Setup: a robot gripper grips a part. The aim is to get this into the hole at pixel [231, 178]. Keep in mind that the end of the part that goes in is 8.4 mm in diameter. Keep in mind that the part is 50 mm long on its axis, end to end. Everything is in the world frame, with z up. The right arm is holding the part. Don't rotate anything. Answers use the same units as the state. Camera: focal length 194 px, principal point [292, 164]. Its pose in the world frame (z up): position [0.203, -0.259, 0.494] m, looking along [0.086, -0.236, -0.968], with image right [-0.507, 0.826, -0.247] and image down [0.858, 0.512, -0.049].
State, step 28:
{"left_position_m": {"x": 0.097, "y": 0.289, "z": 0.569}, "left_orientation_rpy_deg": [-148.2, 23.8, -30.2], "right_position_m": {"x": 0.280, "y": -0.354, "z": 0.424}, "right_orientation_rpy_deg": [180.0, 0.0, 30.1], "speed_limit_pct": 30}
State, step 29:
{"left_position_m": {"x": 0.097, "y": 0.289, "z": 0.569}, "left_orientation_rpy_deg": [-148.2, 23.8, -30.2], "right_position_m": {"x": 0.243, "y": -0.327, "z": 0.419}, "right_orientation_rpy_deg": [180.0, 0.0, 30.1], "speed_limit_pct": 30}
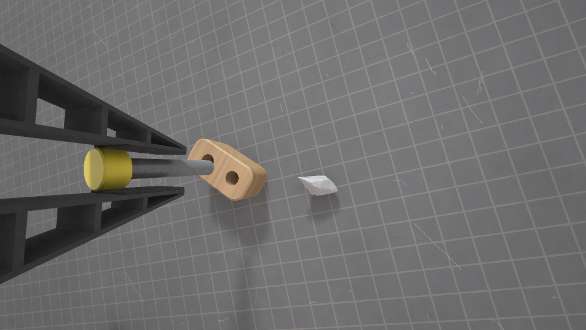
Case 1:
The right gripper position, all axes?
{"x": 0.243, "y": -0.327, "z": 0.419}
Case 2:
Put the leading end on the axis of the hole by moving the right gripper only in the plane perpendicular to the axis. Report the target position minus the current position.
{"x": 0.003, "y": 0.007, "z": 0.000}
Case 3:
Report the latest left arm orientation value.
[-148.2, 23.8, -30.2]
